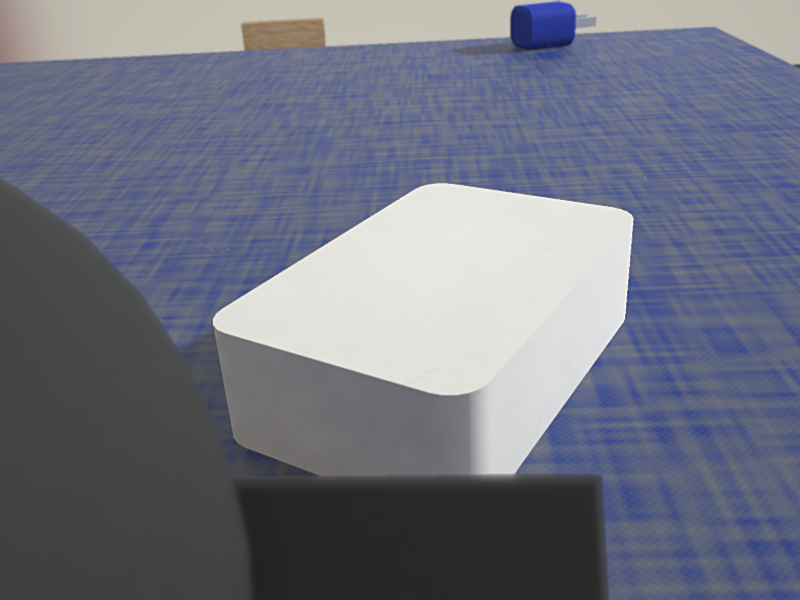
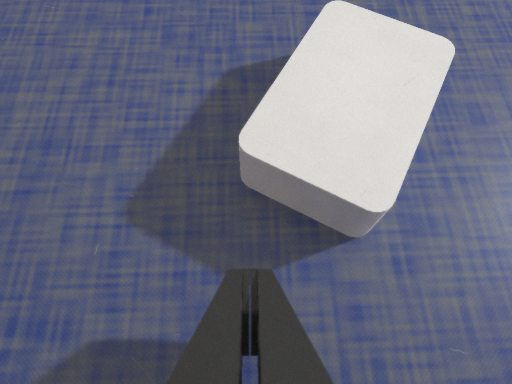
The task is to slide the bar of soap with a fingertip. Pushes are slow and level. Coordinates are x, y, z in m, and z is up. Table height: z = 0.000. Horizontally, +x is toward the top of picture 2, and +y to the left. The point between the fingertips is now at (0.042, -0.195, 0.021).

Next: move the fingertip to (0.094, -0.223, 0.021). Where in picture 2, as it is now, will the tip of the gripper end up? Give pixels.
(322, 152)

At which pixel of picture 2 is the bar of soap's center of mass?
(346, 111)

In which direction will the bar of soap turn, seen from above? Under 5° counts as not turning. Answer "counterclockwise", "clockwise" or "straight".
straight

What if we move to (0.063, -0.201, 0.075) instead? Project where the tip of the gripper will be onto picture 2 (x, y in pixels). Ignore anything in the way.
(277, 143)

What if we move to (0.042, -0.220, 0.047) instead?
(343, 271)

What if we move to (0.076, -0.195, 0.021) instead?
(250, 193)

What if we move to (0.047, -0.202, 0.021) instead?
(269, 274)
